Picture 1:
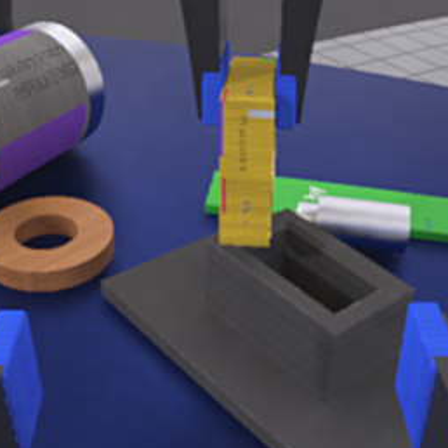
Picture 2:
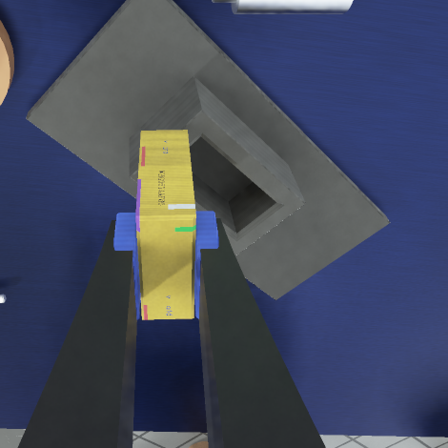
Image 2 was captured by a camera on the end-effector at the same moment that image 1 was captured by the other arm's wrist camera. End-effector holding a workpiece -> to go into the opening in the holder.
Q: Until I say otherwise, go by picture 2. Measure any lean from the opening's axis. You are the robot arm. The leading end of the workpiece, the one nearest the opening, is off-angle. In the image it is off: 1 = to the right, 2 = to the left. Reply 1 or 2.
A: 1
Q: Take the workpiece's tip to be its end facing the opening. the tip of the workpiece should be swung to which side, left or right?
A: left
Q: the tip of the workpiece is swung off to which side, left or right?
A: right
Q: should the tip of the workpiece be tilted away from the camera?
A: no
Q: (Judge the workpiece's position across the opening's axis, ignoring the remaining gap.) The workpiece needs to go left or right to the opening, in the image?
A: Right
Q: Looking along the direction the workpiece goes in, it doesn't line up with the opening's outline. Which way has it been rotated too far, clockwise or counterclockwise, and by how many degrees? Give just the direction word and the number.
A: clockwise 45.0
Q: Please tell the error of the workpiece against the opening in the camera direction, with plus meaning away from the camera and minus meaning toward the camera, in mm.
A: -12 mm
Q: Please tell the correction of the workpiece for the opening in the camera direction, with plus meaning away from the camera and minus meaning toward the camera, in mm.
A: +12 mm
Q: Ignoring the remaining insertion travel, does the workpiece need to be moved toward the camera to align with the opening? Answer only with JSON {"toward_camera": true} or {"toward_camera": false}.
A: {"toward_camera": false}
